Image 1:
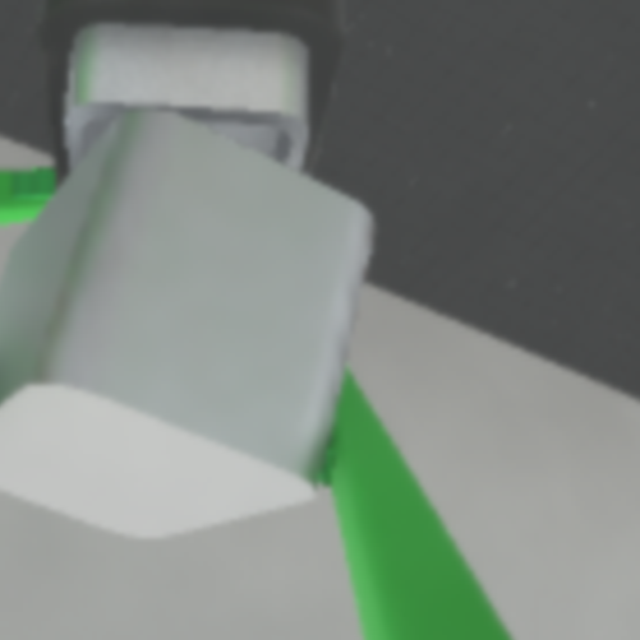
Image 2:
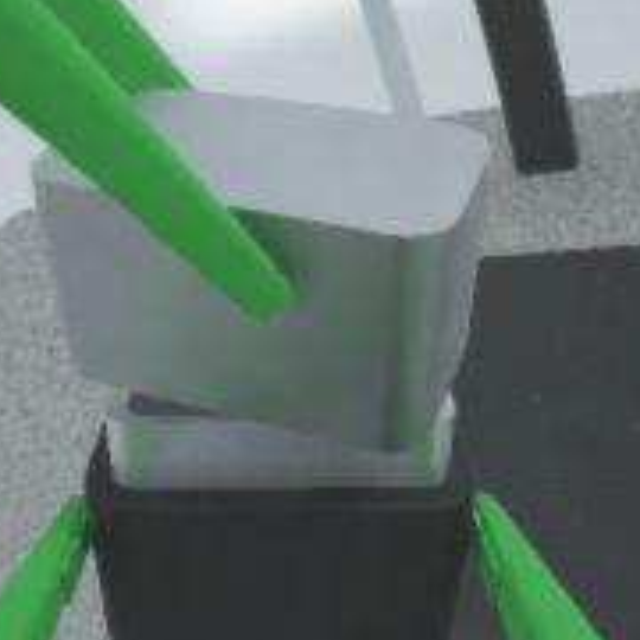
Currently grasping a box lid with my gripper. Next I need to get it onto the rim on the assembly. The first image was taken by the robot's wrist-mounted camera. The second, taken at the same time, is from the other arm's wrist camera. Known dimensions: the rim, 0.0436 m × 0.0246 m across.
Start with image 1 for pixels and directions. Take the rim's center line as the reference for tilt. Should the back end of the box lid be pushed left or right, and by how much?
Right, 12°
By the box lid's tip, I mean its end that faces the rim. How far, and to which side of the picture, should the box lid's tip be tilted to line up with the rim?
12° to the left
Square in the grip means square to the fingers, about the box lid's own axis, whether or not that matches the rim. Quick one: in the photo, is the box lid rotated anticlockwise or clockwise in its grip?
It's rotated clockwise in its grip.
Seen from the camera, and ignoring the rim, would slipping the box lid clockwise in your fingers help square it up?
No
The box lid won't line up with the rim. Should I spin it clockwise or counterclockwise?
Spin it 22° counterclockwise.
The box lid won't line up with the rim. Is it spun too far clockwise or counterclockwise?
It's spun 22° too far clockwise.
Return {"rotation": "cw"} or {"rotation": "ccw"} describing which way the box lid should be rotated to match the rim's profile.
{"rotation": "ccw"}
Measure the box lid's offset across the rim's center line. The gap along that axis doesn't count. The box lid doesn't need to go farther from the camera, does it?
Yes, it does.
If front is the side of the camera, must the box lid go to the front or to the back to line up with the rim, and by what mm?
To the back, 1 mm.
